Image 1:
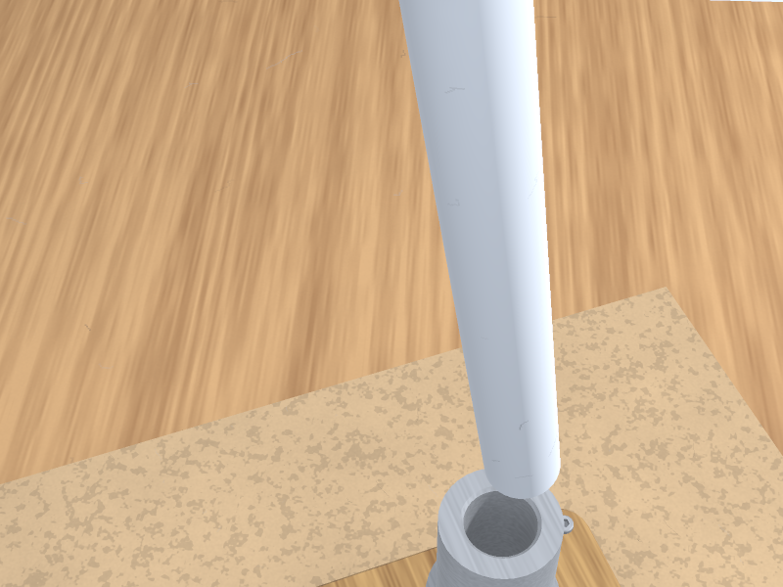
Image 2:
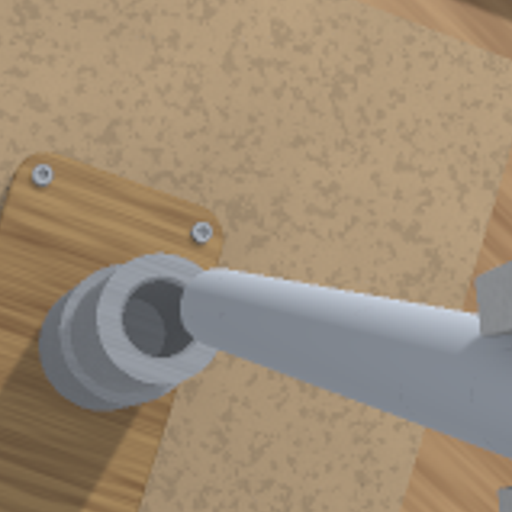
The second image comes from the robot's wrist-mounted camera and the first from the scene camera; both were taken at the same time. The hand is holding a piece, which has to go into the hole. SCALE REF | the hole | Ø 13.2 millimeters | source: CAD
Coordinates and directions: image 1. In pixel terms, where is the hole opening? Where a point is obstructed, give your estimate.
(500, 521)

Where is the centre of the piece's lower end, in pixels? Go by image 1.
(522, 463)

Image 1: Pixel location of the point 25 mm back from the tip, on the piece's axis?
(512, 387)

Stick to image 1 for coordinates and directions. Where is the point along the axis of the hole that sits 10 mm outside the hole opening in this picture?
(504, 491)

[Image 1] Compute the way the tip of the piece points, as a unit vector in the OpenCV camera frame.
[0.14, 0.56, 0.82]

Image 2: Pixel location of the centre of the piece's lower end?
(218, 307)

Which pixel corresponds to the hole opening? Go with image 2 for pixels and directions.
(161, 318)

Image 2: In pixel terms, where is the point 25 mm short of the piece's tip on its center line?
(263, 320)

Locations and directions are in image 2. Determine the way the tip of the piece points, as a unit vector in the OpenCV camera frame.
[-0.16, -0.14, 0.98]

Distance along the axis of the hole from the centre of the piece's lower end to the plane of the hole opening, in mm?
24.1 mm

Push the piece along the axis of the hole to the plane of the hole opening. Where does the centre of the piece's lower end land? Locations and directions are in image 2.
(183, 322)

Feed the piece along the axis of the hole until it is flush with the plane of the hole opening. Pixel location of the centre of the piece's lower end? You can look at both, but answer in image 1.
(512, 538)

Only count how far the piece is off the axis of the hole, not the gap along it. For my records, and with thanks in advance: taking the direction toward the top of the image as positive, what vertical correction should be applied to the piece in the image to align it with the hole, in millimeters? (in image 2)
+0.6 mm

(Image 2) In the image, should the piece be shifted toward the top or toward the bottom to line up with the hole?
Toward the top

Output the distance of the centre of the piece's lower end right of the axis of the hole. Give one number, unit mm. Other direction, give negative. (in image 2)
3.8

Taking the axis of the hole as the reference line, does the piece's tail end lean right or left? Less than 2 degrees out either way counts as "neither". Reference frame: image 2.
neither

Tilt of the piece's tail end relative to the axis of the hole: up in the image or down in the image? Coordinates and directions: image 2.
Down

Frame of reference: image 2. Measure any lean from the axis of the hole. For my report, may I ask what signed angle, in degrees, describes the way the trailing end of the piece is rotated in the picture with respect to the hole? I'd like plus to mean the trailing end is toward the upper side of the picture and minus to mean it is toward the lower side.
-10°
